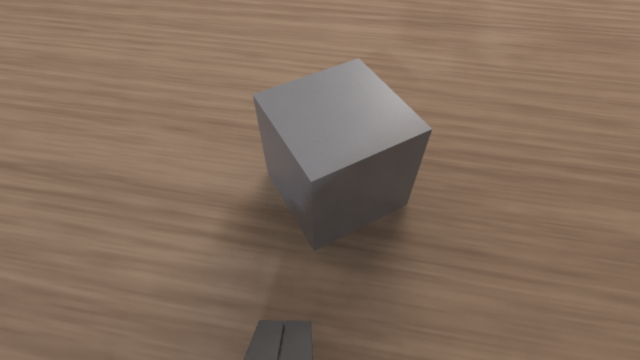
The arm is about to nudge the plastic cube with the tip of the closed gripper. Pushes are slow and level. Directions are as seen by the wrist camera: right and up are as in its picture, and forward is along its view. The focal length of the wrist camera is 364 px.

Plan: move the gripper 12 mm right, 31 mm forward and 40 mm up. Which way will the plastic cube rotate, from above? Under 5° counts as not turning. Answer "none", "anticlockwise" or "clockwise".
none

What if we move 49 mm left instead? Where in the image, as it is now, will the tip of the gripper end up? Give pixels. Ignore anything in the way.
(100, 354)
